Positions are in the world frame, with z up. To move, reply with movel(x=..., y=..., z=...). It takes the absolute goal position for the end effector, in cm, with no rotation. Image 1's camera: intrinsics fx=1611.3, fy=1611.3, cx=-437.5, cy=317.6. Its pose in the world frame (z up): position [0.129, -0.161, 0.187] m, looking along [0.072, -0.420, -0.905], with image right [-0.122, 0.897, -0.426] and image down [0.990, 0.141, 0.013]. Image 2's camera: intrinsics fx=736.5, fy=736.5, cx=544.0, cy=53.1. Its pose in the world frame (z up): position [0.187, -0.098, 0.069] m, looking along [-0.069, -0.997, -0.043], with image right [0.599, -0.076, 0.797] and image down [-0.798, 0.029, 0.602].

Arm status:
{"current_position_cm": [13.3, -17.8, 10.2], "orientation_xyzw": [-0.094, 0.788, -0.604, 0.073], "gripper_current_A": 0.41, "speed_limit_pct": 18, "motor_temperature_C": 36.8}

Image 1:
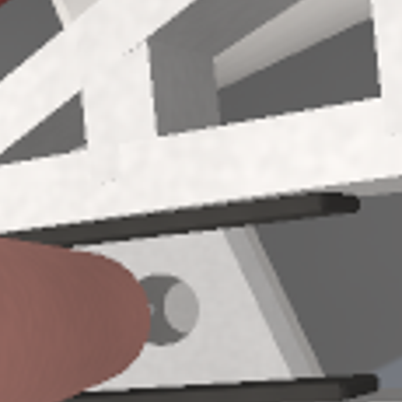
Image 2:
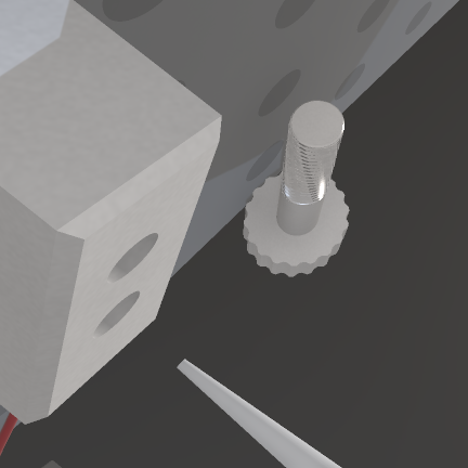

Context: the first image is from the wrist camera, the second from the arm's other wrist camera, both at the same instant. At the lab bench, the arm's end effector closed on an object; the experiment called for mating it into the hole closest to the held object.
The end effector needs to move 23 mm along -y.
movel(x=13.3, y=-20.1, z=10.2)

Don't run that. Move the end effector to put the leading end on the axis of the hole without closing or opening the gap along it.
movel(x=13.3, y=-17.8, z=10.2)
